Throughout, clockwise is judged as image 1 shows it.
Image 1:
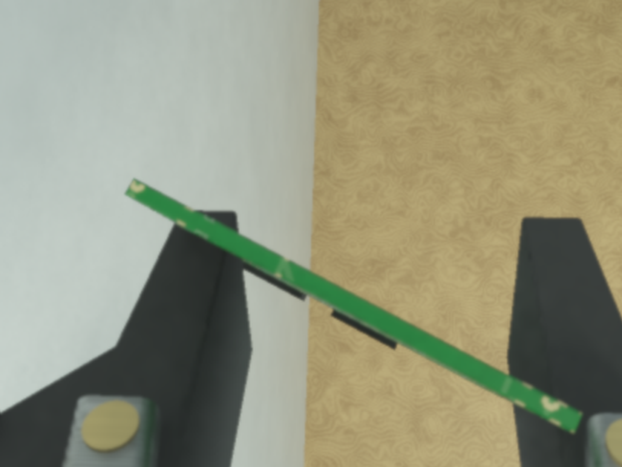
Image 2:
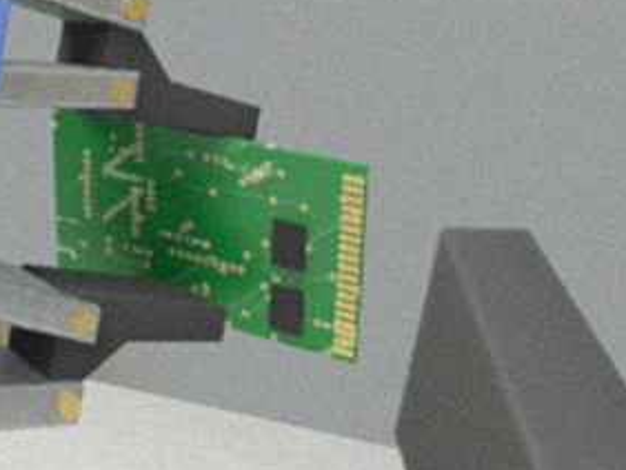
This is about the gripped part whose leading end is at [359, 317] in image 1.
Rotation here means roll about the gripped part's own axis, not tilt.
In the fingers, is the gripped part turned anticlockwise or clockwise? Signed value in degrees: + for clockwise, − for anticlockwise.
+26
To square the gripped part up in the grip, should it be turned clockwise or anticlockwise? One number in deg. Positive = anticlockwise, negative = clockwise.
+26
